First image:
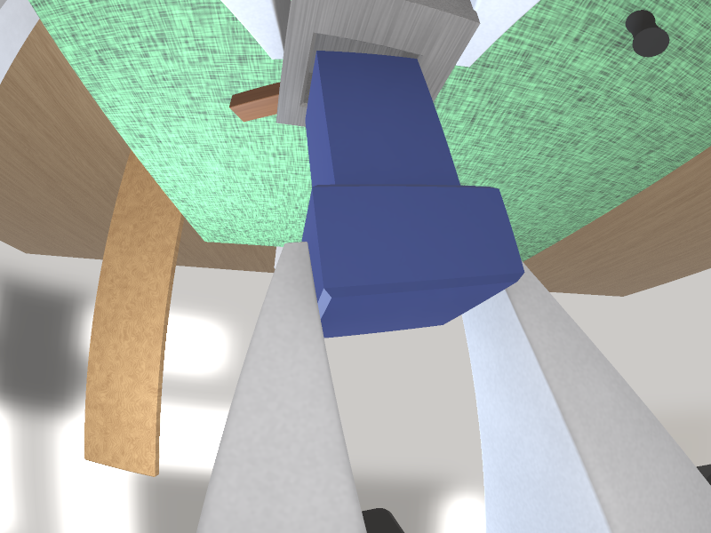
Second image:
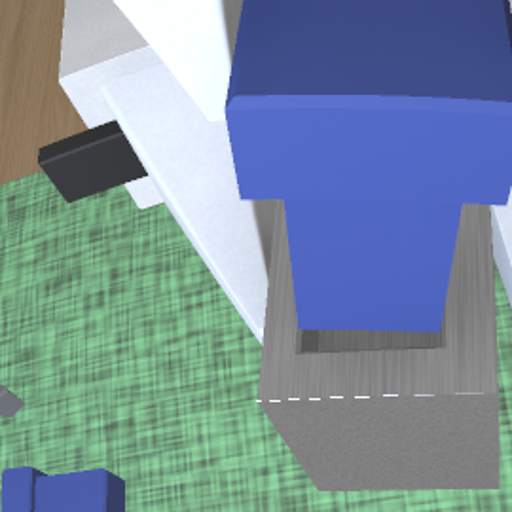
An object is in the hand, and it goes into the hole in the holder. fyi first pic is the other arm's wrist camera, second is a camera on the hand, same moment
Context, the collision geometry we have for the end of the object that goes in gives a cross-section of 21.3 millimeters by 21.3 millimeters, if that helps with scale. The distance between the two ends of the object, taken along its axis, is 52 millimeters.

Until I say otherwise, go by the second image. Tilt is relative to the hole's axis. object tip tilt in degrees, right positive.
-10
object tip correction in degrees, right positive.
10
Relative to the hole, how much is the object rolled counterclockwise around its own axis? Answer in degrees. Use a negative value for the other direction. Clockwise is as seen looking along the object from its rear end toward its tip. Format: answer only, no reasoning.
1
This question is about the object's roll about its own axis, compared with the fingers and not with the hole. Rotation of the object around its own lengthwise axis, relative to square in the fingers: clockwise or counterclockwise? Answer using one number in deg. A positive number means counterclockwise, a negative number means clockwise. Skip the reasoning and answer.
0
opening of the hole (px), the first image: (356, 81)
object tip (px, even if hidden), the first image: (356, 86)
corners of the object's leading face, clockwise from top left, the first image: (321, 51), (408, 58), (385, 115), (310, 113)
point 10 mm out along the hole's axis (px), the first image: (355, 112)
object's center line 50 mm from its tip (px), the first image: (400, 303)
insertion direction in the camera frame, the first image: [0.04, -0.94, 0.33]
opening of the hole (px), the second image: (371, 286)
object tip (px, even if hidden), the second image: (369, 277)
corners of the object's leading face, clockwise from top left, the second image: (312, 230), (428, 233), (430, 329), (307, 326)
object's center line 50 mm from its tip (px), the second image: (376, 27)
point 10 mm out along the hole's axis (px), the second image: (361, 251)
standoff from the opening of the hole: 2.1 mm
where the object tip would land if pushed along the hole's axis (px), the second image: (371, 284)
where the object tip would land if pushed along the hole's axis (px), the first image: (357, 80)
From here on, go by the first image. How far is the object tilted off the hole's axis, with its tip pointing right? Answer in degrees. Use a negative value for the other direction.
-10
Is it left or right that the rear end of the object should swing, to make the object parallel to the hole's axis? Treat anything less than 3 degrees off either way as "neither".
left
